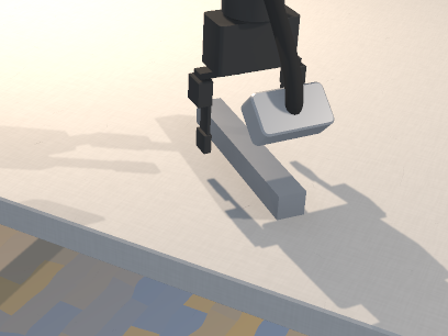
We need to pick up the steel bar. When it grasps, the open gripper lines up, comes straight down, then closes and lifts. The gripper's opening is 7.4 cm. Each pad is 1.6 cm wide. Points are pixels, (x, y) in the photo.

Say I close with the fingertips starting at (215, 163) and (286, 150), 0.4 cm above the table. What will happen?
It's held firmly, and lifts cleanly.
